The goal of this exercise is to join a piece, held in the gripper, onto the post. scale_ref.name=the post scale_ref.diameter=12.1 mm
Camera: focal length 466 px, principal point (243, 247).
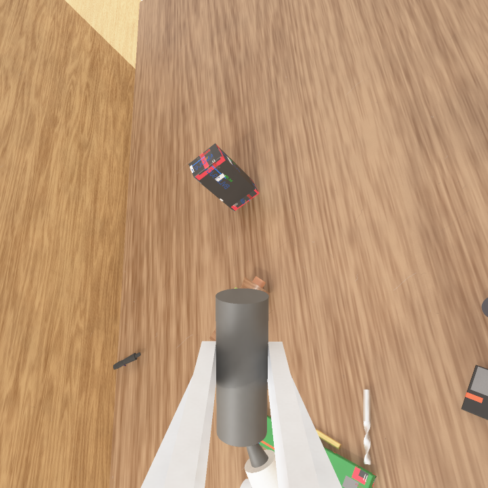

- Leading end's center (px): (241, 432)
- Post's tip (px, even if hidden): (250, 441)
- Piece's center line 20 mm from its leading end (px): (241, 373)
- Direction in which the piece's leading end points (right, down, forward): [0.00, 0.98, 0.19]
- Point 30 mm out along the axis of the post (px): (211, 359)
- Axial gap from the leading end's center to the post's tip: 4.6 mm
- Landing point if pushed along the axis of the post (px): (247, 444)
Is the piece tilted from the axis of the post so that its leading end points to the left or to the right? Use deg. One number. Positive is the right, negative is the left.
-23
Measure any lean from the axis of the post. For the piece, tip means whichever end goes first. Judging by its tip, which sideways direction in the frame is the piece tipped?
Left
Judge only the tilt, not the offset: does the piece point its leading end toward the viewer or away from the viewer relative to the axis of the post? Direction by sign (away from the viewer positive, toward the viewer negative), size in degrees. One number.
10
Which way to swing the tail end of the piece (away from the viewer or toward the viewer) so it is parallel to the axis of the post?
Away
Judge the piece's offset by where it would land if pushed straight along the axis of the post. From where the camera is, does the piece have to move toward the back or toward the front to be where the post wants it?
back
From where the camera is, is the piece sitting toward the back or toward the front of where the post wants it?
front
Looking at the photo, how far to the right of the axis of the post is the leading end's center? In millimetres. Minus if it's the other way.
-1.3
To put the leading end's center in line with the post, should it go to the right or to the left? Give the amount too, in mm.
1.3 mm right
